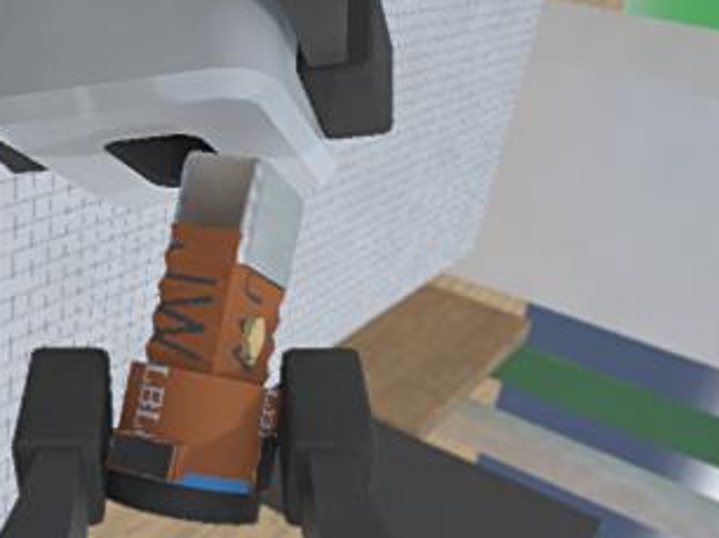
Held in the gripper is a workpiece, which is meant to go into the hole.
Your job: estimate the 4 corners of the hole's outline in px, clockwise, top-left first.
x=104, y=144, x=191, y=134, x=240, y=180, x=163, y=187
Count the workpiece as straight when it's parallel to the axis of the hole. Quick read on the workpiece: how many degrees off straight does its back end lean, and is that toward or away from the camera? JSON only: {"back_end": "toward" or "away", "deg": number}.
{"back_end": "away", "deg": 3.6}
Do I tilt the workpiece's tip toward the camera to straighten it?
No.
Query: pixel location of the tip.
x=249, y=177
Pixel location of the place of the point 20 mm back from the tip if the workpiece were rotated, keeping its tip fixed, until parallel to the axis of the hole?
x=249, y=349
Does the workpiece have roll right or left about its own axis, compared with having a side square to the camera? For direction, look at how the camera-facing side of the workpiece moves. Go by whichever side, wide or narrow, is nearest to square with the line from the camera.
Left
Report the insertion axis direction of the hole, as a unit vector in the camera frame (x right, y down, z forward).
[0.00, -1.00, 0.09]
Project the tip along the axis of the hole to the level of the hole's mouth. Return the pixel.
x=249, y=129
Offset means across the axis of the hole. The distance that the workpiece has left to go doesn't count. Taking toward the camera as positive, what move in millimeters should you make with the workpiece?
-13.2 mm
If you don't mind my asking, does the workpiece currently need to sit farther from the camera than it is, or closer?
farther
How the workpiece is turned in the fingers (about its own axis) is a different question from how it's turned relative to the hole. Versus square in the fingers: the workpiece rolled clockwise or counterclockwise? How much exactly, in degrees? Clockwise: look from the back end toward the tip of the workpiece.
Counterclockwise, 20.9 deg
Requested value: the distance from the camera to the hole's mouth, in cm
12.6 cm
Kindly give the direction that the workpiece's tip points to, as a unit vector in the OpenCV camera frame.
[0.20, -0.98, 0.03]
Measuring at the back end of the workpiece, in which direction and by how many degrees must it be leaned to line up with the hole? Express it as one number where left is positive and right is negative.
-11.3°
